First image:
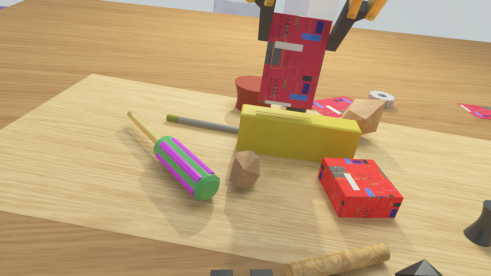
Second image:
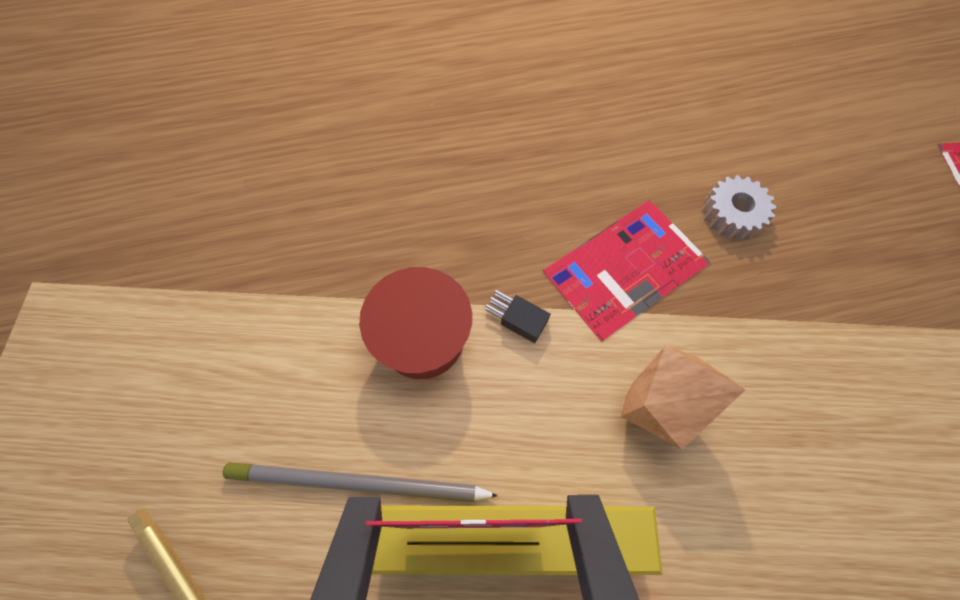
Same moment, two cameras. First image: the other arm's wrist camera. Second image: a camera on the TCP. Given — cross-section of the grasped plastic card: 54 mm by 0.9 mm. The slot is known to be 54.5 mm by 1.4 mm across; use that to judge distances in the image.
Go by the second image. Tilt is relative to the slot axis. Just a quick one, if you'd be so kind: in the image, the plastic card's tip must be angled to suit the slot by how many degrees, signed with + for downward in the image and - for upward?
-3°
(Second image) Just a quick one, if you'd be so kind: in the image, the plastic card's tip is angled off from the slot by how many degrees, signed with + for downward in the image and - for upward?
+3°
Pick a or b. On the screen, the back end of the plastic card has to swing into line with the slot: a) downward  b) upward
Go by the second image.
a
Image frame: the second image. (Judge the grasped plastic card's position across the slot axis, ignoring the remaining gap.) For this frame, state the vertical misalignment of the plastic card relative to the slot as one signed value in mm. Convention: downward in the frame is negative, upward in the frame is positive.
+7 mm
